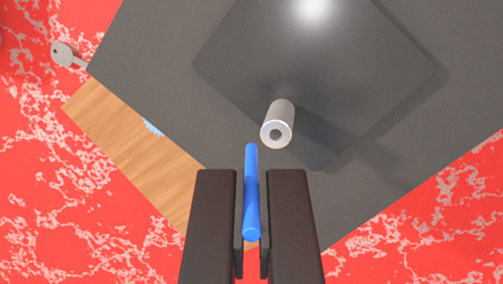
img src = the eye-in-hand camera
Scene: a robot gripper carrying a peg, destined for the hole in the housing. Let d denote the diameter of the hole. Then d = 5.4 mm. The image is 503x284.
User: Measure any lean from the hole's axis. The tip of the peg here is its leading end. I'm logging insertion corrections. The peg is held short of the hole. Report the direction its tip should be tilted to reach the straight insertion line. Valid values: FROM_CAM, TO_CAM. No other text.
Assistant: TO_CAM
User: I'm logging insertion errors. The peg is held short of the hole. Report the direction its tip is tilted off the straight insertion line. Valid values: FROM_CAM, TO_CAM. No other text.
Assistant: FROM_CAM
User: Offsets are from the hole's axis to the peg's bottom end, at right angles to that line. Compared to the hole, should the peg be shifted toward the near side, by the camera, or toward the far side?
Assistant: Toward the near side, 6.5 mm.
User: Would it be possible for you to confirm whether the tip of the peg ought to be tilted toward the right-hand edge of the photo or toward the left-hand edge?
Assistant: It ought to be tilted toward the right-hand edge.
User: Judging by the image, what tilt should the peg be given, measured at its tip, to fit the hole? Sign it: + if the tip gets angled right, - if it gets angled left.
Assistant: 9°
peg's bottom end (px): (251, 147)
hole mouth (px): (275, 135)
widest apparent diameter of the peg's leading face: 11 px
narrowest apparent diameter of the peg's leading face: 10 px
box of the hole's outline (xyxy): [269, 128, 282, 140]
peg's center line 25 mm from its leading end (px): (251, 179)
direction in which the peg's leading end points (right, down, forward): [0.00, -0.40, 0.92]
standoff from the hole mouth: 5.2 mm
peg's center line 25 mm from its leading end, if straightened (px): (238, 179)
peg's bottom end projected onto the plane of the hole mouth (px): (253, 142)
